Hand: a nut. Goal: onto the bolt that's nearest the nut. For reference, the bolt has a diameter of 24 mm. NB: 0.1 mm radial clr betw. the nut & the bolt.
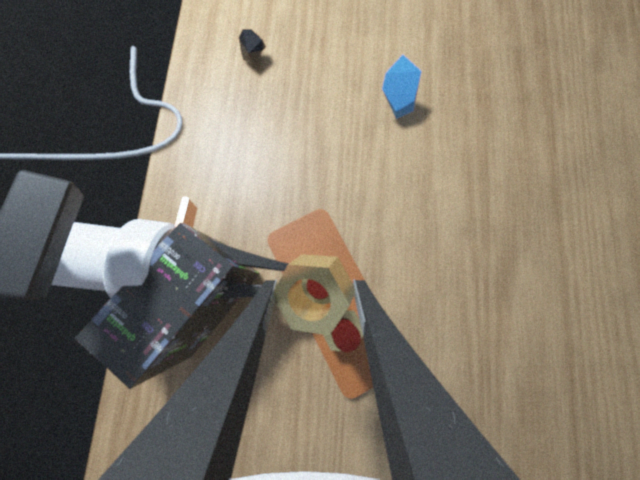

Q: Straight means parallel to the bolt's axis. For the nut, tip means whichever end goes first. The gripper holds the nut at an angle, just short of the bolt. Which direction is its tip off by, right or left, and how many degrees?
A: Right, 18 degrees
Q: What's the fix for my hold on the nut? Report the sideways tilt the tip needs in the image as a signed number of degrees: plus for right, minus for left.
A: -18°
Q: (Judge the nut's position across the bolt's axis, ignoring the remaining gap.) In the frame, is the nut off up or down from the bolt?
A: down
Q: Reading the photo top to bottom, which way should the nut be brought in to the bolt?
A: Toward the top
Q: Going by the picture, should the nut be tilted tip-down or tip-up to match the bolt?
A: tip-down
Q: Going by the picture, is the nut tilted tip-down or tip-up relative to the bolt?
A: tip-up
